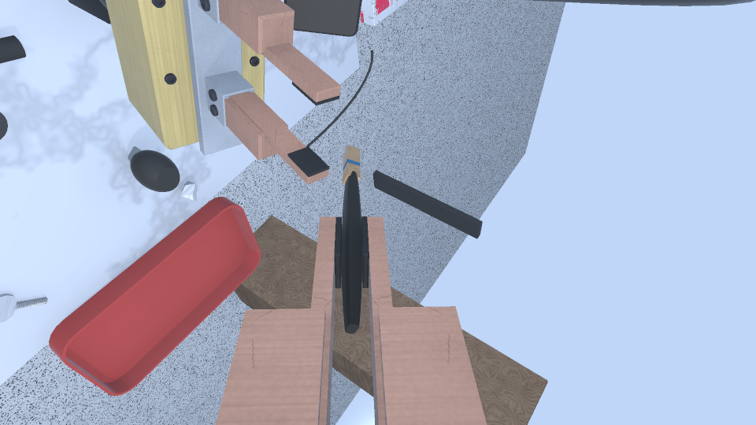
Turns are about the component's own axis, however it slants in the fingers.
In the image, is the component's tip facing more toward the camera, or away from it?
Away
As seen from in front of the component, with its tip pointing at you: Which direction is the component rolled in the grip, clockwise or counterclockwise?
Counterclockwise
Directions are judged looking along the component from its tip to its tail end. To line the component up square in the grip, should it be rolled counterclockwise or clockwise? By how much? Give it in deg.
Clockwise, 22°
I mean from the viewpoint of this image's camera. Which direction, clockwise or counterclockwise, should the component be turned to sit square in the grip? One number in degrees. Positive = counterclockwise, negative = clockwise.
22
